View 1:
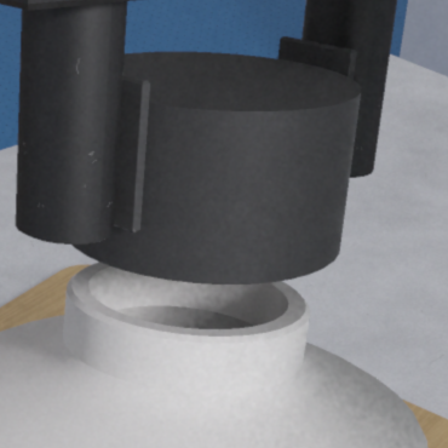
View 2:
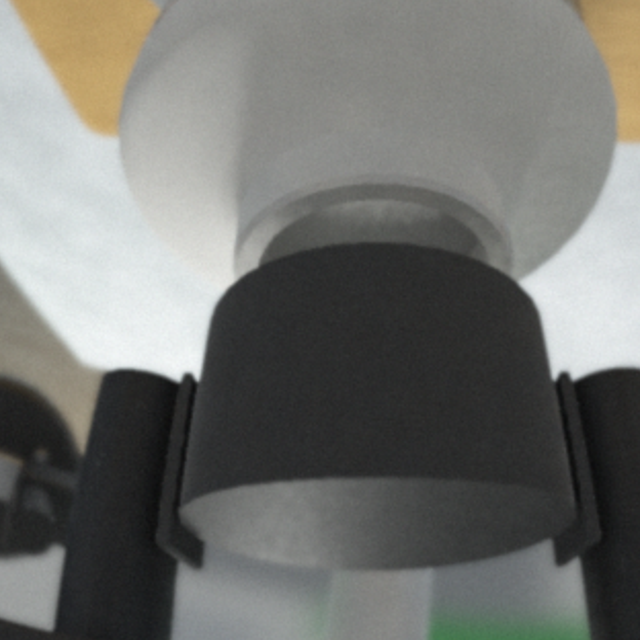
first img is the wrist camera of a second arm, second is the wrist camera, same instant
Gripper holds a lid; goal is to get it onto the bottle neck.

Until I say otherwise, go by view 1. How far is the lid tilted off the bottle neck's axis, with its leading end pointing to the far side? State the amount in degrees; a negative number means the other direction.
1
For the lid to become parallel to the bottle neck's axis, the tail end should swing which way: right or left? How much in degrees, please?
right, 1°
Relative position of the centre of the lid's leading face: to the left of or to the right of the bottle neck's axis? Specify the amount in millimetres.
right, 0.9 mm
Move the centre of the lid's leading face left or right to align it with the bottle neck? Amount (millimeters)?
left, 0.9 mm
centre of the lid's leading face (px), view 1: (199, 236)
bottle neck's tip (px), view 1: (187, 292)
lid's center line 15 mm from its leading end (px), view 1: (207, 148)
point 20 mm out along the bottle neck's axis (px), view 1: (200, 177)
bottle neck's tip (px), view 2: (374, 282)
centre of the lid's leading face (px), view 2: (375, 348)
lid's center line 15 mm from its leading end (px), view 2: (376, 451)
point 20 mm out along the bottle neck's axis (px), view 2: (380, 407)
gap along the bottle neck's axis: 10.4 mm
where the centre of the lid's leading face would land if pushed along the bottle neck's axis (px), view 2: (373, 287)
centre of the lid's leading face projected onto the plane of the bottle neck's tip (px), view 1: (193, 294)
